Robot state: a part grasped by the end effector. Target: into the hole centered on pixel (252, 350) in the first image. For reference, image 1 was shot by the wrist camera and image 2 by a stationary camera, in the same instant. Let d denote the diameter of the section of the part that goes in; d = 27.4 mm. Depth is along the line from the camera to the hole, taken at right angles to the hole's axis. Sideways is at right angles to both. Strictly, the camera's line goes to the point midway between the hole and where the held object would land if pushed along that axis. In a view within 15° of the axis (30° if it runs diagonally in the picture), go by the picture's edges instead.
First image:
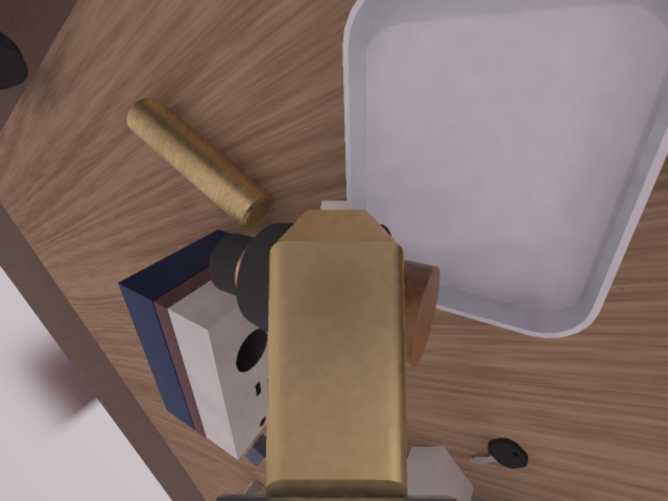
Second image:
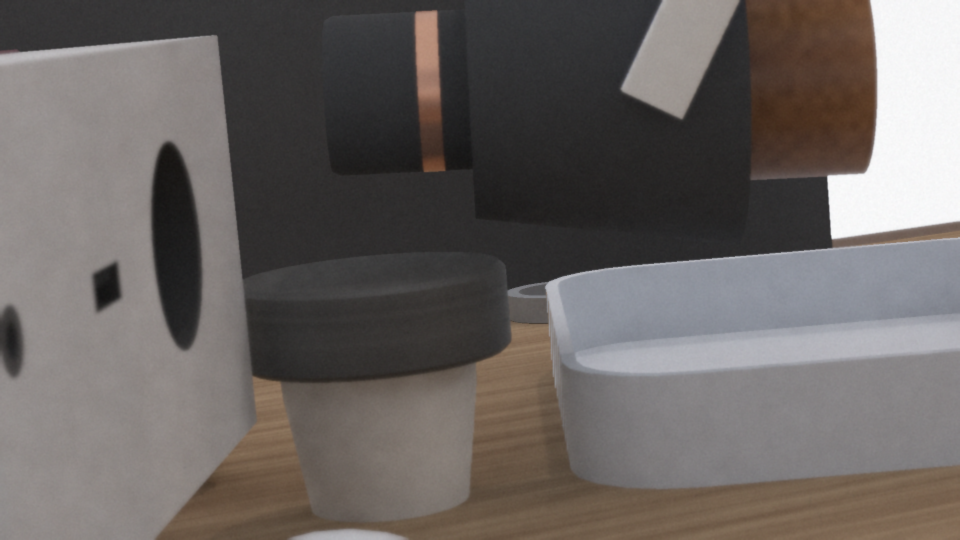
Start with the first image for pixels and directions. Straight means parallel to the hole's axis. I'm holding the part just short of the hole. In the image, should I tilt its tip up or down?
Up
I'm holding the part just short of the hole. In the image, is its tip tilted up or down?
Down
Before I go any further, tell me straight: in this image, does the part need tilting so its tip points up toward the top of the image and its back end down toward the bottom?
Yes
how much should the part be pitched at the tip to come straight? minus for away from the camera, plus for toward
+2°
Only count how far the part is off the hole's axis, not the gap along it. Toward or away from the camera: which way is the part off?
Toward the camera
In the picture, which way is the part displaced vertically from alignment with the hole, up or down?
Up
